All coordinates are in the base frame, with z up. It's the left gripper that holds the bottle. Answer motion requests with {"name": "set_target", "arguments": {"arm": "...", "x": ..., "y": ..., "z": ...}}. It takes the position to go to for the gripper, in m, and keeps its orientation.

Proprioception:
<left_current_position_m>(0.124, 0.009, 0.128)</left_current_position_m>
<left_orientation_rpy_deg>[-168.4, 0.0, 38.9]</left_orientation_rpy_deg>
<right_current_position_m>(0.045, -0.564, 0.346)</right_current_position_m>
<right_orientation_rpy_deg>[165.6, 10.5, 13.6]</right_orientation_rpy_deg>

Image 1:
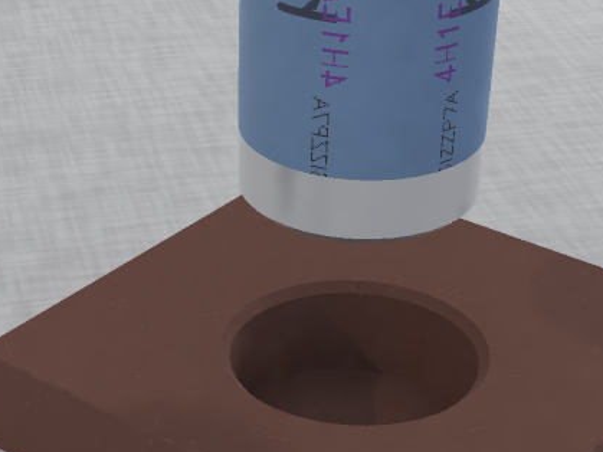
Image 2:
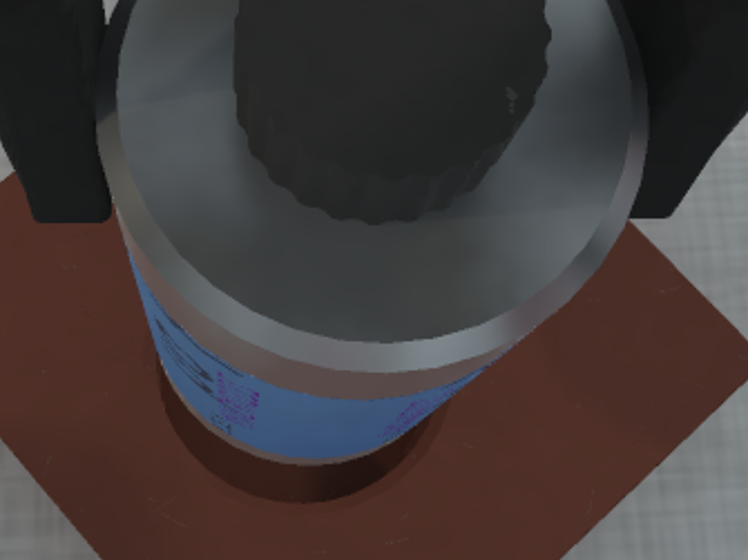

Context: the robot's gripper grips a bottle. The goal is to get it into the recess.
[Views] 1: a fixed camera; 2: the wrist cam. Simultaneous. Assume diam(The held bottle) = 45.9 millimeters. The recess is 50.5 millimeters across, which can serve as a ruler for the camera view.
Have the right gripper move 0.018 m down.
{"name": "set_target", "arguments": {"arm": "right", "x": 0.045, "y": -0.564, "z": 0.328}}
